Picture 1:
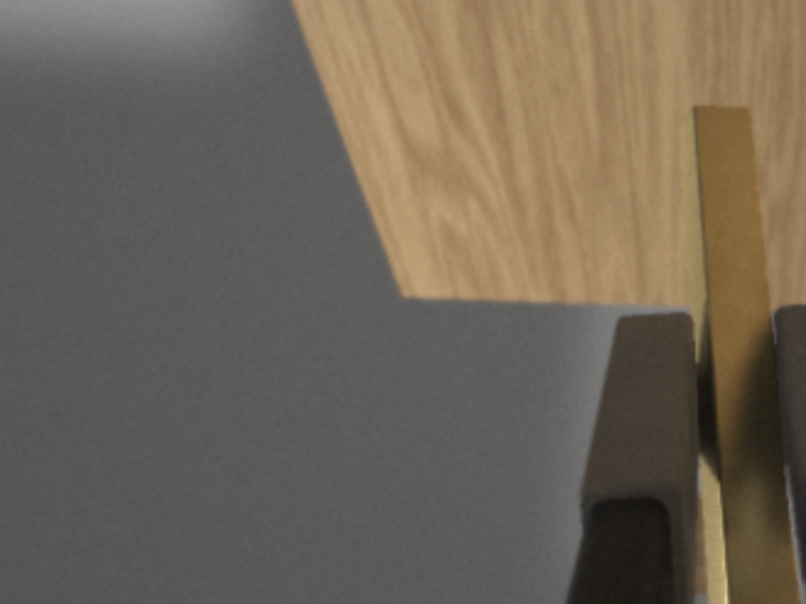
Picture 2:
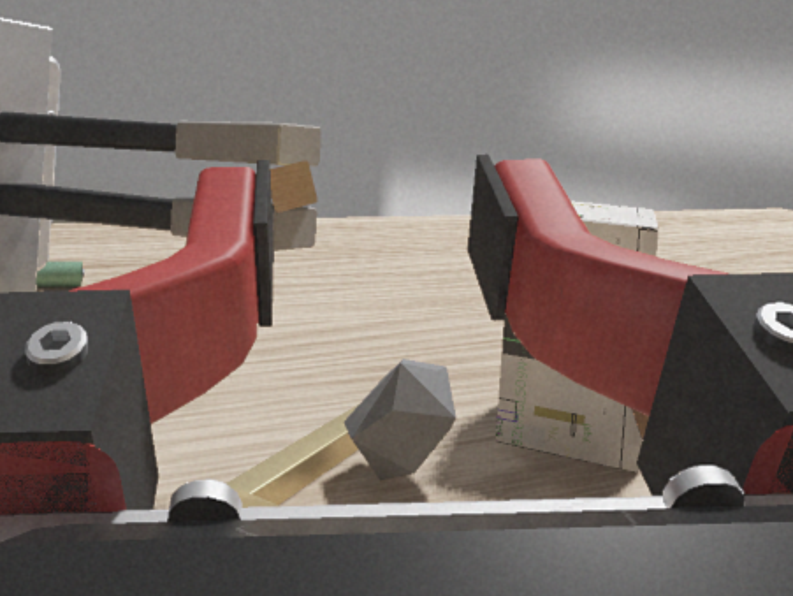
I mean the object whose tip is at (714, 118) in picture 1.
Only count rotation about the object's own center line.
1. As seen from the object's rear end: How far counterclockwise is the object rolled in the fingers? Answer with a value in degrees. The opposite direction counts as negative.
-17
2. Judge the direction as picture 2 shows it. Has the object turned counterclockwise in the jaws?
yes
